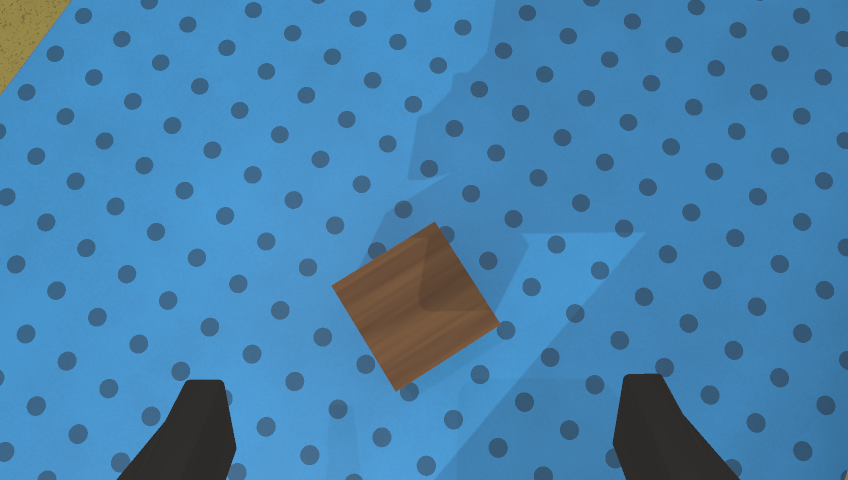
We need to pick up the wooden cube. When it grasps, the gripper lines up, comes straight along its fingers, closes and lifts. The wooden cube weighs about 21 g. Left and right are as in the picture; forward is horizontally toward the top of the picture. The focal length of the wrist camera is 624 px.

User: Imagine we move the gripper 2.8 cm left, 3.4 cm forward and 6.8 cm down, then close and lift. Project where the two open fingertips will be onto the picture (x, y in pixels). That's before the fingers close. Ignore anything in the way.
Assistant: (209, 259) and (438, 256)

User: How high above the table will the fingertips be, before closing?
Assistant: 2.3 cm

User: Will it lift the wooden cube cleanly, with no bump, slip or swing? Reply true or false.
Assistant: false

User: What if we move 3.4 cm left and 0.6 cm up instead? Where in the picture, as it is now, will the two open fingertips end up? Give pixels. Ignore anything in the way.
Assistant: (7, 420) and (417, 414)

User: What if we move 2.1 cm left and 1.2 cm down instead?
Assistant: (138, 406) and (484, 402)

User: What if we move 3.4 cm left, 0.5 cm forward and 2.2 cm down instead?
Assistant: (98, 376) and (418, 372)

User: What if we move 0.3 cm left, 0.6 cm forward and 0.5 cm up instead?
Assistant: (205, 383) and (605, 377)
